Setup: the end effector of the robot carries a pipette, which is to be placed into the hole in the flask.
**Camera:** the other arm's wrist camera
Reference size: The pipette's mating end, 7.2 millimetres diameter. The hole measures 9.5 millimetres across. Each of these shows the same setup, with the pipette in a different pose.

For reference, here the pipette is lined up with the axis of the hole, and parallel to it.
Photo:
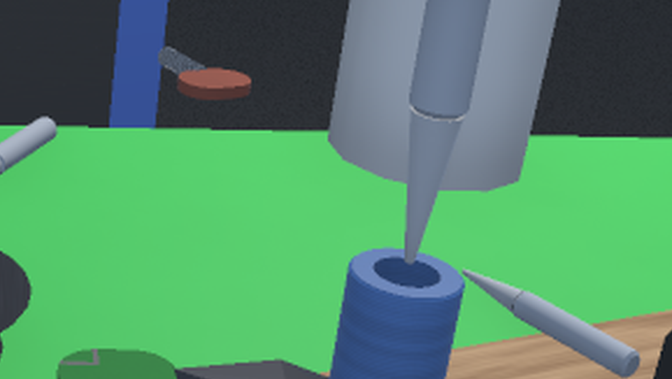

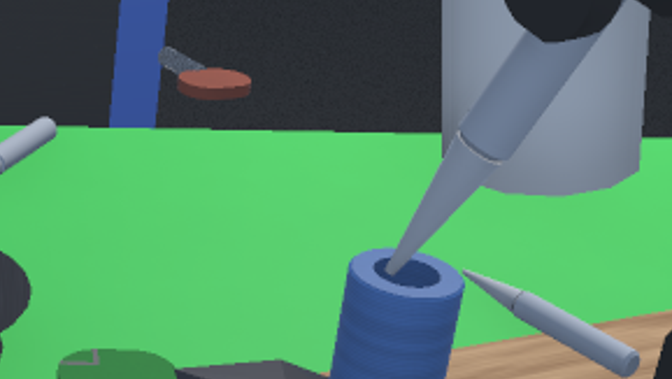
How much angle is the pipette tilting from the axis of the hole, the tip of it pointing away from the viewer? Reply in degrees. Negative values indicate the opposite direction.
+1

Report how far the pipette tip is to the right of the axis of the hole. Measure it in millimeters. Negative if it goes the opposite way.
-2

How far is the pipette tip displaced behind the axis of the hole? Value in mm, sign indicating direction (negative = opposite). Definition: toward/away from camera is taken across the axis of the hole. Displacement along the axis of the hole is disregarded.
-2

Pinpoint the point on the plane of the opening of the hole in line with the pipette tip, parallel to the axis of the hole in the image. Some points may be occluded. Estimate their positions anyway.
(389, 274)

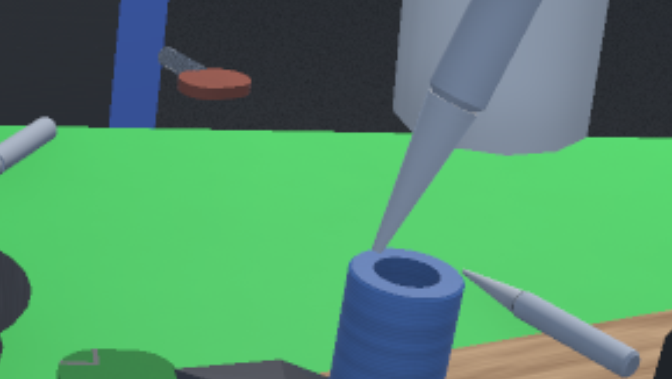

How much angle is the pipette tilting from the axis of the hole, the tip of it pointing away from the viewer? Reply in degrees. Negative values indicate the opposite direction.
-12

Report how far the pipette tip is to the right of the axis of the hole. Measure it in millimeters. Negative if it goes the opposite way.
-5

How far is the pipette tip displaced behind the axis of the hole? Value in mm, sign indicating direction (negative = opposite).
-8

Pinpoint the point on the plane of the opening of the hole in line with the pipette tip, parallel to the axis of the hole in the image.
(369, 291)

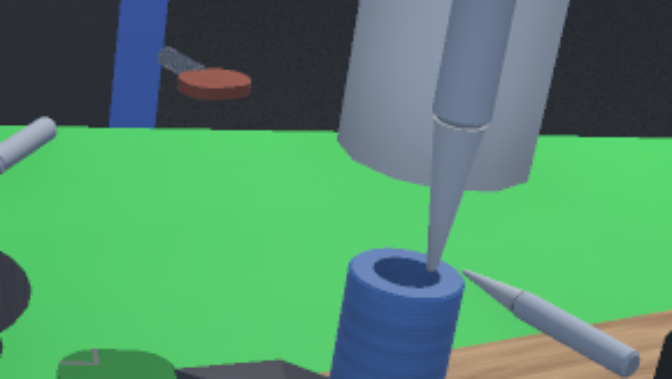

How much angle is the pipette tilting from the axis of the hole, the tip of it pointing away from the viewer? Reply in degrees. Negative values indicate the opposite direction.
0

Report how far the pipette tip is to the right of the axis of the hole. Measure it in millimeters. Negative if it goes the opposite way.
+3

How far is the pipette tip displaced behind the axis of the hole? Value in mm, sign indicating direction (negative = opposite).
+2

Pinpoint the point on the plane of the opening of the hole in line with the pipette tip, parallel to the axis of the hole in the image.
(430, 272)

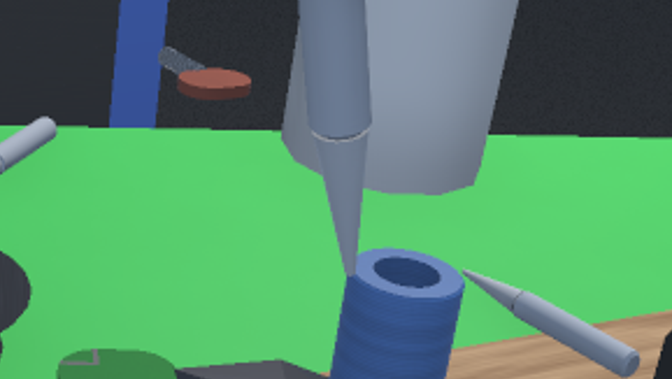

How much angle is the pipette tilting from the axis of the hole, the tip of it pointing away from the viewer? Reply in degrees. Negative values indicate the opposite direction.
+10

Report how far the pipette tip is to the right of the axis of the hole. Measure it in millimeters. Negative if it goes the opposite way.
-8

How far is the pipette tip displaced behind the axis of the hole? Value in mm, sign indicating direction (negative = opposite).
-6

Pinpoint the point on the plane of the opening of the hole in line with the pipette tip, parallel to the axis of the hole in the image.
(349, 280)

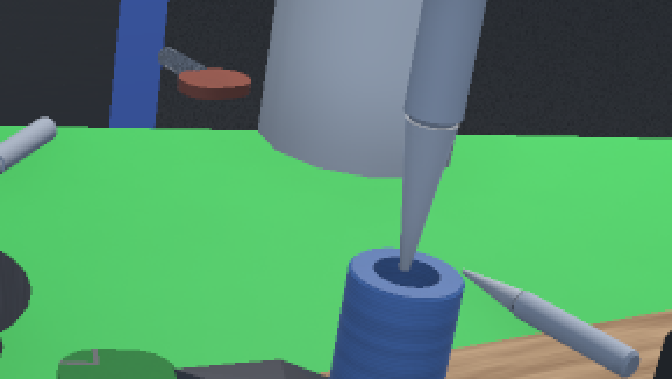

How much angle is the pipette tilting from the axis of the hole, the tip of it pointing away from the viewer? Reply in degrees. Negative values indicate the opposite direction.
0

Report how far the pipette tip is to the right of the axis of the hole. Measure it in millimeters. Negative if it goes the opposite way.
0

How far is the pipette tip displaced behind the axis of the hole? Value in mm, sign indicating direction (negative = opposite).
+1

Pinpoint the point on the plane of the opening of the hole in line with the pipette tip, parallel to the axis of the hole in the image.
(404, 269)

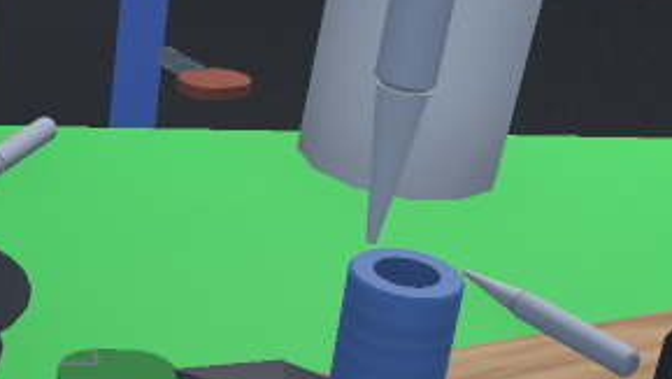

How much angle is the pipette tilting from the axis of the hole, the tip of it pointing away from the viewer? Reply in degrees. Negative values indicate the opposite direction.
-1

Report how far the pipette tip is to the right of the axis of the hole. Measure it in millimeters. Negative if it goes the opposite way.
-6

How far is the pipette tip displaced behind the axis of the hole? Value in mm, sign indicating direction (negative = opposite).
-6

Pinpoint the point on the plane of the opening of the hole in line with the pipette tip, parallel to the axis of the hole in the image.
(364, 282)
